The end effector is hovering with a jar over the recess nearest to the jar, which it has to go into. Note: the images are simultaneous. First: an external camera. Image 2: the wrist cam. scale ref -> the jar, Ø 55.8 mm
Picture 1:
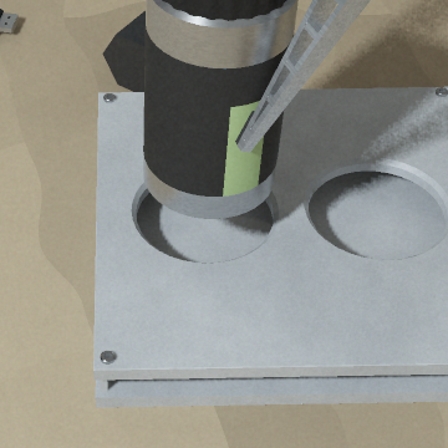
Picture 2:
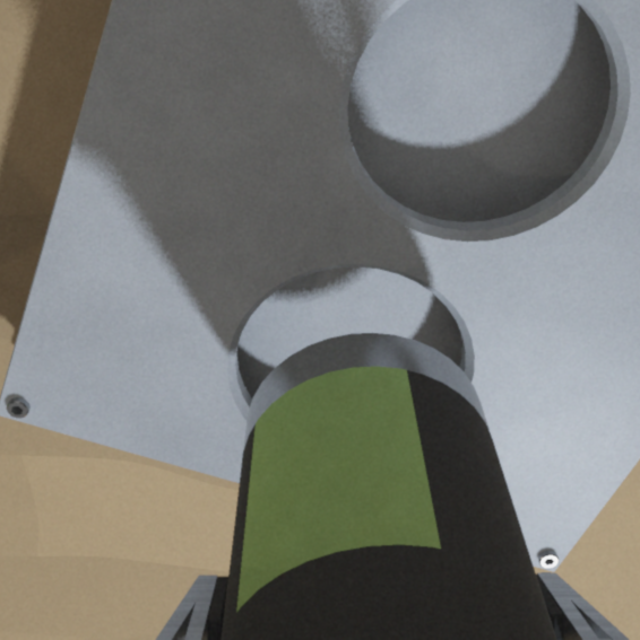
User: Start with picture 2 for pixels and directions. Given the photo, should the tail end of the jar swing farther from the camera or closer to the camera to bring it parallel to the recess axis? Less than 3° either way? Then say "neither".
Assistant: neither
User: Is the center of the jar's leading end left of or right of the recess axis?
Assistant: Right
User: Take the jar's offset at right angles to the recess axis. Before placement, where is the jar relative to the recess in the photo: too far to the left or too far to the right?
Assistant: It's too far to the right.
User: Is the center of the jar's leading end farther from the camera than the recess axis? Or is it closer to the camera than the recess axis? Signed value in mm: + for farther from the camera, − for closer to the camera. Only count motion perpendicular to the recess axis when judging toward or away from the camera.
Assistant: +0.2
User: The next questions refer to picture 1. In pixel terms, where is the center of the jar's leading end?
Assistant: (208, 176)
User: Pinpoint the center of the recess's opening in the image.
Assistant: (205, 209)
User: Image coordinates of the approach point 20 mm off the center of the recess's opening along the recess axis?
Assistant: (206, 175)
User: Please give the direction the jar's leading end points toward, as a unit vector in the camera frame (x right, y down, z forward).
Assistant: [-0.01, 0.67, 0.74]
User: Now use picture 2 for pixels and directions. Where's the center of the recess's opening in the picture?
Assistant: (351, 371)
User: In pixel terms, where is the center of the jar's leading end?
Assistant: (364, 427)
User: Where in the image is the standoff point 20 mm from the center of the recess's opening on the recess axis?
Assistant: (355, 424)
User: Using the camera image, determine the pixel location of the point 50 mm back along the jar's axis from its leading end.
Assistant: (382, 618)
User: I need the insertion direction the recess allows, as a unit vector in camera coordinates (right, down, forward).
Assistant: [-0.02, -0.42, 0.91]
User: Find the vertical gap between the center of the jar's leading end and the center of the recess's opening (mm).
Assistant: 21.1 mm
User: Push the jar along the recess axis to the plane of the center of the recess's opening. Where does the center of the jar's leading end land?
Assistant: (358, 371)
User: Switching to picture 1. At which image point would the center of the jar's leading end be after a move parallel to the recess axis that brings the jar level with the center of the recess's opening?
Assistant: (206, 212)
